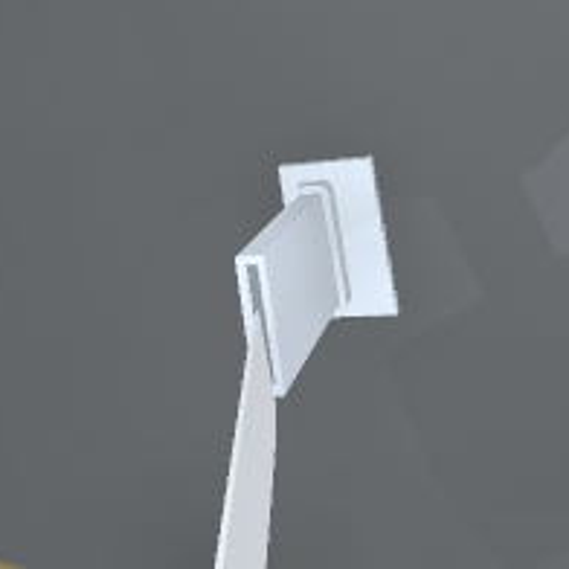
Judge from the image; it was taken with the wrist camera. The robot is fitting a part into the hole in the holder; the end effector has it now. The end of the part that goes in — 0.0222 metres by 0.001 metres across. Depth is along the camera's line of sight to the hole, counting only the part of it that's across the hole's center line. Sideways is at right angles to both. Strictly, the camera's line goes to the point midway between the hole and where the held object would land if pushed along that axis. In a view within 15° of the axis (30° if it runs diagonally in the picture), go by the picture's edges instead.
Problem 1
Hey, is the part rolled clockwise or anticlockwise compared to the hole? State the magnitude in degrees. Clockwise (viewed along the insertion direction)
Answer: Clockwise, 1 deg

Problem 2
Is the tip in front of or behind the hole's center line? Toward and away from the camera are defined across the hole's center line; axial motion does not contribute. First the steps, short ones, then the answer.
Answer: Tip at (266, 359), hole at (259, 325)
Gap along the axis ≈ 3.9 mm
Pushed straight in, it lands at (273, 349)
Its miss has a component of 7.0 px away from the viewer
Scale that way ≈ 4.43 px/mm
Offset = 7.0 / 4.43 = 1.6 mm
=> Behind

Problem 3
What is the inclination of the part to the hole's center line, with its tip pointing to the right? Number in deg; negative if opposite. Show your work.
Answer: Tip at (266, 359)
30 mm back along its center line: (252, 480)
If it were straight, that would be at (198, 456)
The difference has a component of 59.9 px to the right
At about 6.59 px/mm, that's 59.9 / 6.59 = 9.1 mm
Its rear end leans asin(9.1 / 30) = 18° that way, so its tip points to the left
=> -18

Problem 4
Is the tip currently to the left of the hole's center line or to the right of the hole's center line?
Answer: Right
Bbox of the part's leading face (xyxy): [256, 312, 275, 405]
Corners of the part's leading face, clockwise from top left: (256, 312), (259, 312), (275, 405), (273, 405)
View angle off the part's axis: 34 deg
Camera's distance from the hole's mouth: 18.4 cm
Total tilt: 19 deg
